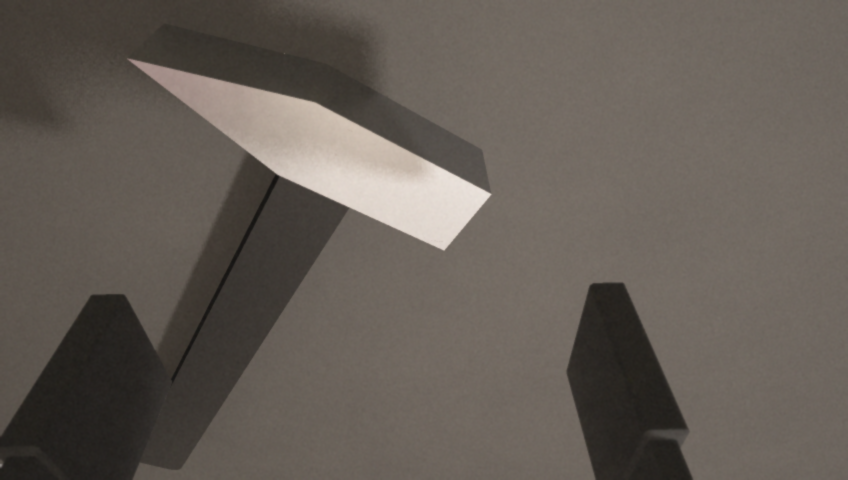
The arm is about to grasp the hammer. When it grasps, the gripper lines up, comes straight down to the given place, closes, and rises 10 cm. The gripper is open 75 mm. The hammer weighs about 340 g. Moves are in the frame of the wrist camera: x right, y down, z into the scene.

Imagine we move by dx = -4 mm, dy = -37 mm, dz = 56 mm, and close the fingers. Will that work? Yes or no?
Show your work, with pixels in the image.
Open fingertips: [238, 171] and [504, 165]
Their height above the table: 12 mm
Way in: clear.
The fingers overlap it by 12 mm from their tips.
Width at the pads: 65 mm
Once gripped, the pads press on it about 15° from head-on.
Weight: about 340 g
Center of mass: [333, 174], 10 mm horizontally from the middle of where it's gripped
The pads can hold that.
Answer: Yes
